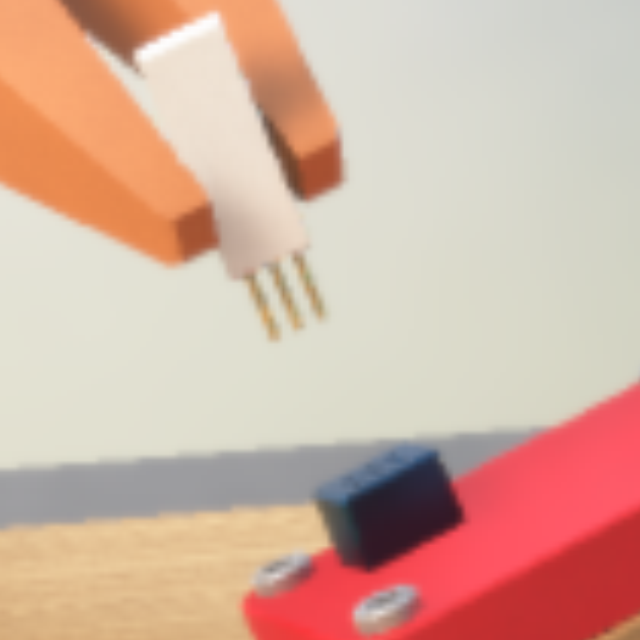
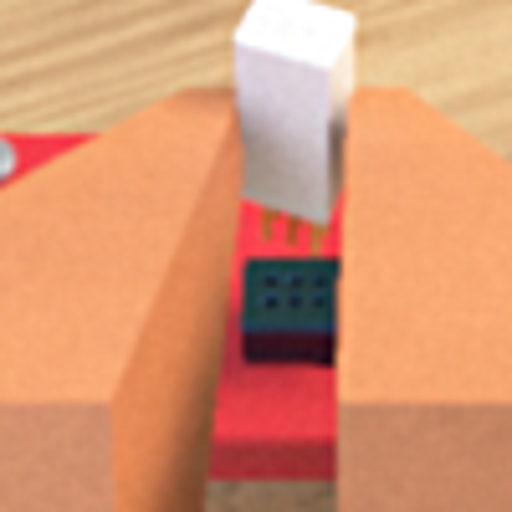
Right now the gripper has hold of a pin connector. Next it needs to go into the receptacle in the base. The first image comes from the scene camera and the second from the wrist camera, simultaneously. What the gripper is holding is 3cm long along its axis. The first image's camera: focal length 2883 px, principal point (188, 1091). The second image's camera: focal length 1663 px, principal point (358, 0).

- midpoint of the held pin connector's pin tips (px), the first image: (298, 326)
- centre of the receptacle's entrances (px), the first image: (373, 469)
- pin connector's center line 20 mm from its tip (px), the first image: (219, 137)
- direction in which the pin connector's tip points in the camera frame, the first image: [0.40, 0.81, 0.42]
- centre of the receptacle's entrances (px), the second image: (295, 290)
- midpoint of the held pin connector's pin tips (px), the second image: (295, 233)
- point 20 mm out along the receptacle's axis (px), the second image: (290, 182)
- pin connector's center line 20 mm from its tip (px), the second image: (295, 102)
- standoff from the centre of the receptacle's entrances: 15.7 mm
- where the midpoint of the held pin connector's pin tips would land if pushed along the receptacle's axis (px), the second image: (299, 316)
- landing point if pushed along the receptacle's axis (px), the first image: (357, 469)
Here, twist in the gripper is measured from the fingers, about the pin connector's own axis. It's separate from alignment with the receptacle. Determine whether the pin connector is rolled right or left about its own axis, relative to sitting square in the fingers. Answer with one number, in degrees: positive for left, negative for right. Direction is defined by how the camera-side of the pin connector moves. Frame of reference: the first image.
20
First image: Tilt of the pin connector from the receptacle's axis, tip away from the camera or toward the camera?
away
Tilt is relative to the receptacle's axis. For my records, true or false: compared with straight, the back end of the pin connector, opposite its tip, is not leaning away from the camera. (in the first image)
True
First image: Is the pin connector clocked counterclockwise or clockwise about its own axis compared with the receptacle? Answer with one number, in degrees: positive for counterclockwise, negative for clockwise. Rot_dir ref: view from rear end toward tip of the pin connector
-20
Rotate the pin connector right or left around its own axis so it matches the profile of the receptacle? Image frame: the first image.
right
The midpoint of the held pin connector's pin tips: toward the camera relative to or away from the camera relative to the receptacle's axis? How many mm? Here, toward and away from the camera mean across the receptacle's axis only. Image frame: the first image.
2.9 mm away
